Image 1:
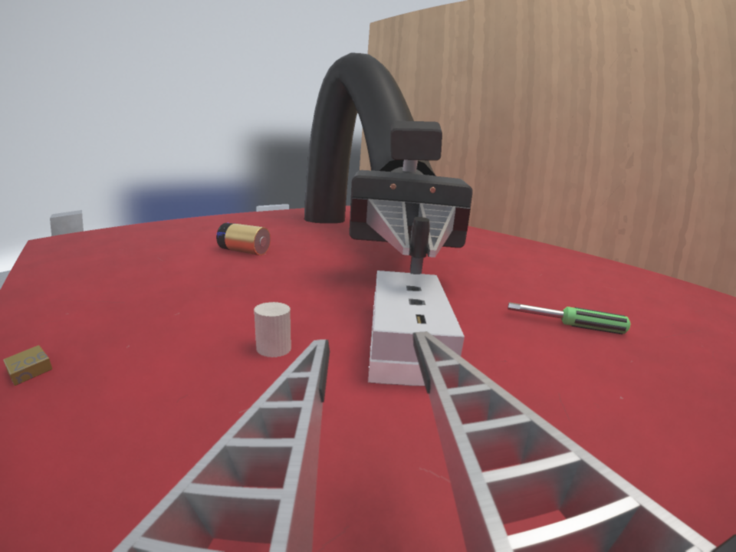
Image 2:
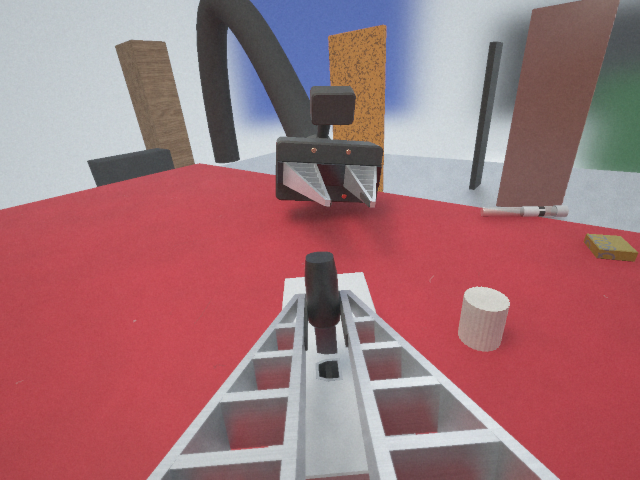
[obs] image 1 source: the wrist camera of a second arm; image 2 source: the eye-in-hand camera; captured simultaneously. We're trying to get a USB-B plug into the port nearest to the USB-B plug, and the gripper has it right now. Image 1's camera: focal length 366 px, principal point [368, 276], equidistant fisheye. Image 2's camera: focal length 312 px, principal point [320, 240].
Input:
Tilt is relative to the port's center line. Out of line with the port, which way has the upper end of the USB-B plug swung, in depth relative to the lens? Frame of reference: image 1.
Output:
Toward the lens
